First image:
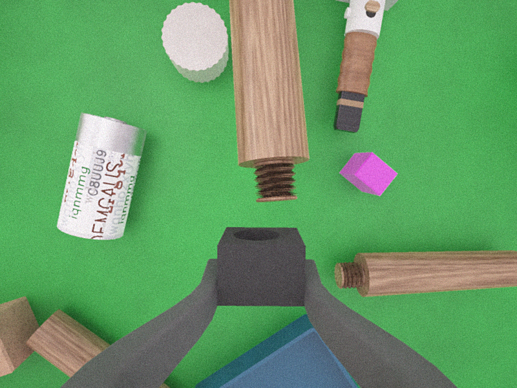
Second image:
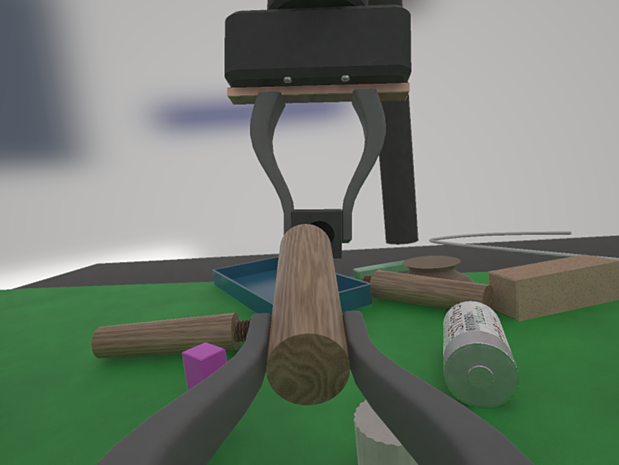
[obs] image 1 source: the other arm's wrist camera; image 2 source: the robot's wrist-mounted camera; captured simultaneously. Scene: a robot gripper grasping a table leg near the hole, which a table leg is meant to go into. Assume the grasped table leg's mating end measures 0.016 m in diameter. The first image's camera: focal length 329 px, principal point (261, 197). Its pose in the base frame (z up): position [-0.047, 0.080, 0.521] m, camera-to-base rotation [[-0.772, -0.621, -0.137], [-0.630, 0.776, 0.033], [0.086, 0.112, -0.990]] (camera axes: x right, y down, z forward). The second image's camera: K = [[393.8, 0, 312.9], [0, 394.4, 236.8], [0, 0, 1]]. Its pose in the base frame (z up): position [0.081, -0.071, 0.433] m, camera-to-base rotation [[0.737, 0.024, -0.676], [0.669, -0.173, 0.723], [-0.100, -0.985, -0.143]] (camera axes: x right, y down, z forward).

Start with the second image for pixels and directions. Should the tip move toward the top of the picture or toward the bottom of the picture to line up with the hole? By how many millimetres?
Up, 0.9 mm
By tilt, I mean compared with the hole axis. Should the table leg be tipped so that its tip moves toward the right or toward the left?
Its tip should move toward the right.
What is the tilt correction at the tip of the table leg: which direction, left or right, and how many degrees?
Right, 5°
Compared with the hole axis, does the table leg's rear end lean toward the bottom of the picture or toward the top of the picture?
Down
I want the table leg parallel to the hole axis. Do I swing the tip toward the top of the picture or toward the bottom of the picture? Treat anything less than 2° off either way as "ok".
Down
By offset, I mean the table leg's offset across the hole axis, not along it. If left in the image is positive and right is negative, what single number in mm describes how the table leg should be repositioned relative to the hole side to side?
-7.2 mm
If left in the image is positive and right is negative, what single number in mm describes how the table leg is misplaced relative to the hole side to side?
+7.2 mm
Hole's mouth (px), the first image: (256, 234)
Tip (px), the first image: (276, 200)
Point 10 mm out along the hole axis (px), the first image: (257, 208)
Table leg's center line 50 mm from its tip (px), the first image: (266, 68)
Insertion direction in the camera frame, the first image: [-0.01, 0.99, 0.13]
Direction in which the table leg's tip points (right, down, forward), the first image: [0.08, 1.00, -0.04]
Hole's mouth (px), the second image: (319, 235)
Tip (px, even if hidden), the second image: (305, 240)
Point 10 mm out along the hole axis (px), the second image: (318, 238)
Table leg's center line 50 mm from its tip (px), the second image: (306, 276)
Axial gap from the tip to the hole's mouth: 12.6 mm
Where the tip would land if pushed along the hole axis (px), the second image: (307, 237)
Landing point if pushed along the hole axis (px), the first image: (276, 234)
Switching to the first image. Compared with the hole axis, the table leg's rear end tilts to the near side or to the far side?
Far side
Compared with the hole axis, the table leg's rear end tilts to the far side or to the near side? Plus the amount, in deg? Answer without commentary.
Far side, 9°
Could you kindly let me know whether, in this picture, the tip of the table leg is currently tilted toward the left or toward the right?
The tip is tilted toward the right.
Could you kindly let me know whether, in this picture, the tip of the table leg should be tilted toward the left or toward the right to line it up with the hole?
The tip should be tilted toward the left.
